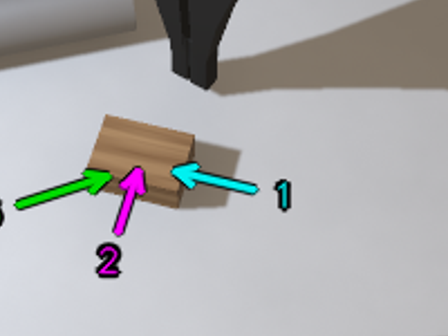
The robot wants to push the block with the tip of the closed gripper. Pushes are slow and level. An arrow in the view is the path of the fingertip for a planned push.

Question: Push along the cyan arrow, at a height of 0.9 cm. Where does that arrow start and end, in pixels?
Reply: From (253, 189) to (176, 171)

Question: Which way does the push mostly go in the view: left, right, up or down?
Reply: left

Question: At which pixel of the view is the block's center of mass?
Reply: (141, 161)

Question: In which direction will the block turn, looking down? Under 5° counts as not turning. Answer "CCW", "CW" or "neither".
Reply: neither
